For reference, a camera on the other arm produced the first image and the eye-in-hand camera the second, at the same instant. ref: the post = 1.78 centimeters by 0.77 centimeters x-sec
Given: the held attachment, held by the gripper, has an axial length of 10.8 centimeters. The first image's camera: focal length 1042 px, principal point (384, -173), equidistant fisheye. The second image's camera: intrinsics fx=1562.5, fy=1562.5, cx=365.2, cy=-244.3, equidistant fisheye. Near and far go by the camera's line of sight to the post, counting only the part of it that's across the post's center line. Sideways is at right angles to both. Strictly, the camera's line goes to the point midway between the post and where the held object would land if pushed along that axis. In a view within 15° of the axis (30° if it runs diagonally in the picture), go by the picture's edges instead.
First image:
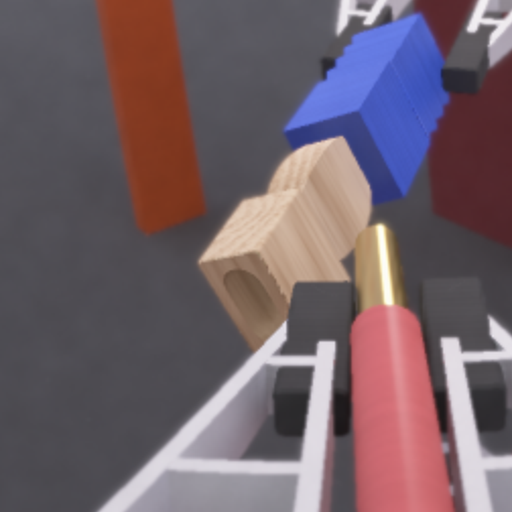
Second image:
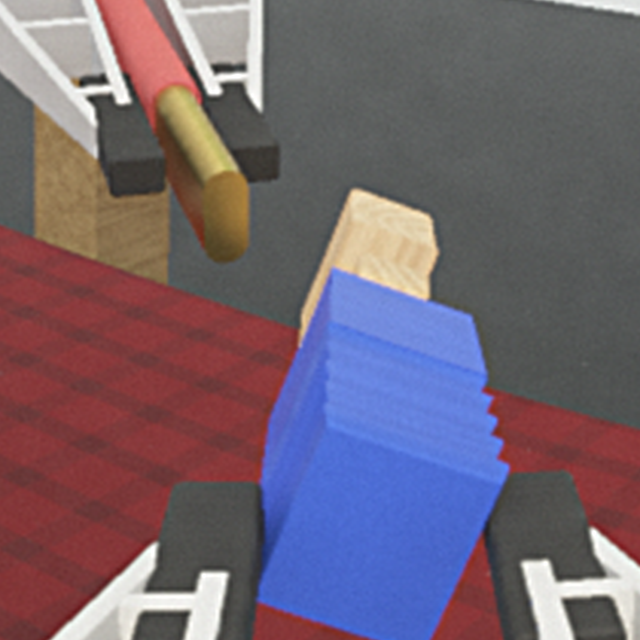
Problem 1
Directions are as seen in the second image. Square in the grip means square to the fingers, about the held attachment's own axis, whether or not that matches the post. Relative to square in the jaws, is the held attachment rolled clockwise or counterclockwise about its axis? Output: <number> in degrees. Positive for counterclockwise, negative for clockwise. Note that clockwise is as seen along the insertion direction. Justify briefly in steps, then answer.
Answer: Across its leading end, its midline runs from (326, 252) to (405, 281)
Square in the fingers, that would run from (323, 268) to (408, 265)
So it's rolled about 23° clockwise
Final answer: -23
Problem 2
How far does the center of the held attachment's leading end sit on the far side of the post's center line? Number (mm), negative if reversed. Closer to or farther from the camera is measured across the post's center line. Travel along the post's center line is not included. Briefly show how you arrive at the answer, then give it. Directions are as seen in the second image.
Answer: The second image: leading end at (366, 266), post at (225, 217)
The first image: leading end at (256, 306), post at (377, 270)
Let g be the gap along the axis, d the offset away from the second image's camera, and s the offset to the right in the second image
s ≈ 15.4 mm
In the second image it looks 19.0 mm out along the axis: 0.53 g + 0.84 d - 0.05 s = 19.0
In the first image it looks -5.2 mm out along the axis: 0.39 g - 0.79 d + 0.48 s = -5.2
Solving: g = 6.8 mm, d = 19.3 mm
Final answer: 19.3
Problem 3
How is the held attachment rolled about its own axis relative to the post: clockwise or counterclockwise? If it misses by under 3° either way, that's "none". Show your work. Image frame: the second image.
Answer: Across its leading end, its midline runs from (326, 252) to (405, 281)
Matched to the post, that would run from (323, 268) to (408, 265)
So it's rolled about 23° clockwise
Final answer: Clockwise
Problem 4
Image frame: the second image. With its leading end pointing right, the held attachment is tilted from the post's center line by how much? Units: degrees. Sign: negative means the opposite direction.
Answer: 10
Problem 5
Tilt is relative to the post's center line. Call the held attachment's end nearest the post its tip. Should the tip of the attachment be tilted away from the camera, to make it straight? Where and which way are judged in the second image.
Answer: No
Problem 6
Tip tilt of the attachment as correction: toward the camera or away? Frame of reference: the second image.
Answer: As correction, the tip should be tilted 23° toward the camera.
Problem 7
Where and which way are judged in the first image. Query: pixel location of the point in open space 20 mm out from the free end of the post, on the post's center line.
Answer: (373, 231)
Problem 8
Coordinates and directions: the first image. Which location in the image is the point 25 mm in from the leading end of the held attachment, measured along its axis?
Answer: (302, 233)
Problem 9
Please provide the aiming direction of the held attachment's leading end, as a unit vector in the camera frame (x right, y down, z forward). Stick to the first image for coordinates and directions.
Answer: [-0.28, 0.25, -0.93]
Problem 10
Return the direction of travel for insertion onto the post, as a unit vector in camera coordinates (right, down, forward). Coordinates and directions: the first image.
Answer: [0.04, -0.02, -1.00]
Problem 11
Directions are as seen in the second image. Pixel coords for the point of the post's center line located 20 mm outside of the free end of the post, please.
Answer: (260, 277)
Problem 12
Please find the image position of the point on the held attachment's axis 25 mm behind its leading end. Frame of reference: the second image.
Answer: (367, 310)
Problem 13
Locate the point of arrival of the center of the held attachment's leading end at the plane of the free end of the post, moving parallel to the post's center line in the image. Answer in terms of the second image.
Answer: (353, 248)
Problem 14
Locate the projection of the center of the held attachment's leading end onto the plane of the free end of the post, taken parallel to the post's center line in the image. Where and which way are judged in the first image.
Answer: (253, 321)
